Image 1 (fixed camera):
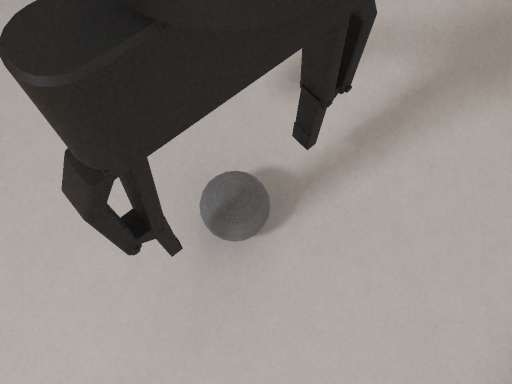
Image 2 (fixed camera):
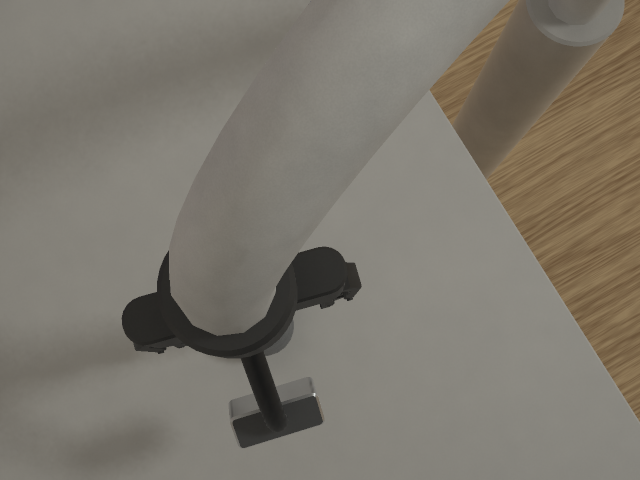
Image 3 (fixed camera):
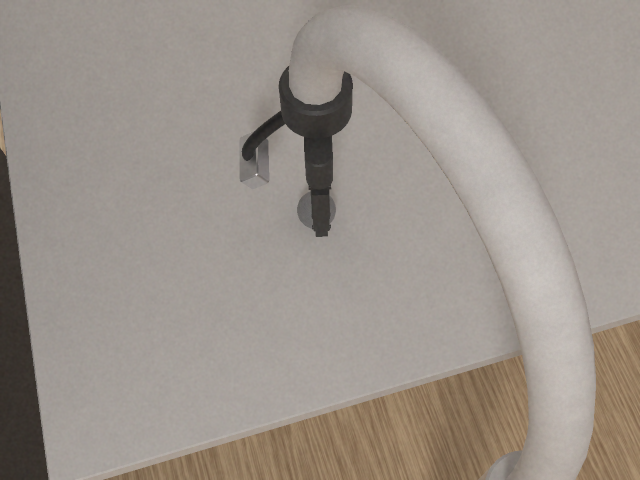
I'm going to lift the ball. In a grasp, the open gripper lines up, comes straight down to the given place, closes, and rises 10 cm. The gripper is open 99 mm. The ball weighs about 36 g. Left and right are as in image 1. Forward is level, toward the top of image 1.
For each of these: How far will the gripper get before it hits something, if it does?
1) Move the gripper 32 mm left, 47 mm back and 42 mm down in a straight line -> About 41 mm
